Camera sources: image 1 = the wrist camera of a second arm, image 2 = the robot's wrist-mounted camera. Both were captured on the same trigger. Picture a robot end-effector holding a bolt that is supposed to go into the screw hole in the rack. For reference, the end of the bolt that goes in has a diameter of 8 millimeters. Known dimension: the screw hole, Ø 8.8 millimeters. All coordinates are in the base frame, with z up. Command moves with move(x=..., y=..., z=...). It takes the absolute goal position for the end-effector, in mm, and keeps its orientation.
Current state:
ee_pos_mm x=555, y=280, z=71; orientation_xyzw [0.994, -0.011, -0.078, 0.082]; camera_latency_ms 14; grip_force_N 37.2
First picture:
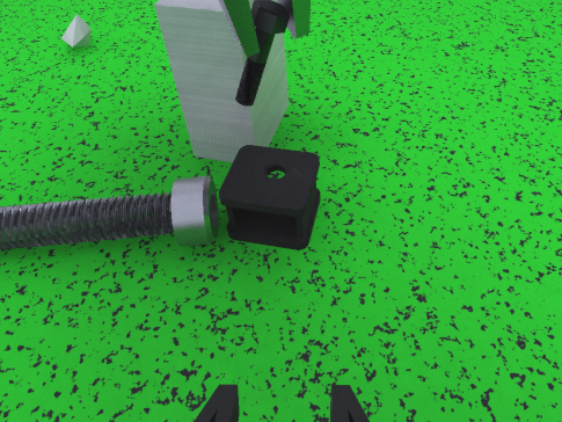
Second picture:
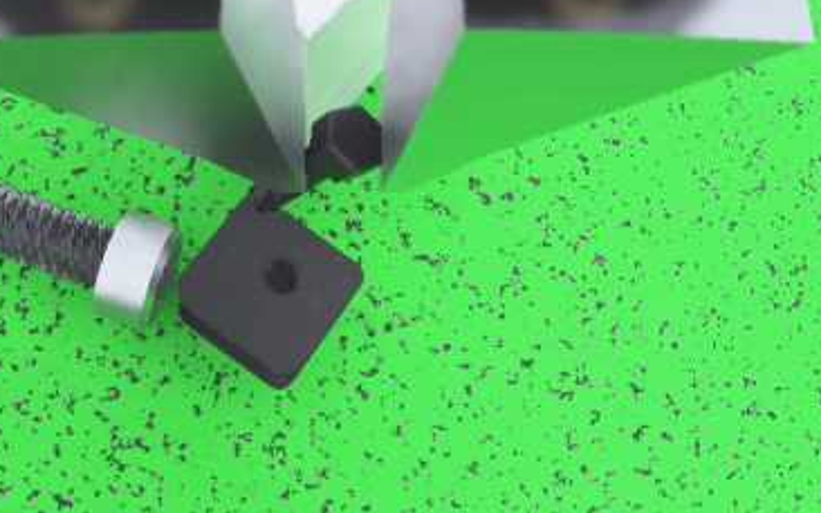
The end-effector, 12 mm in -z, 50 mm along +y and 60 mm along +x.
move(x=615, y=330, z=59)
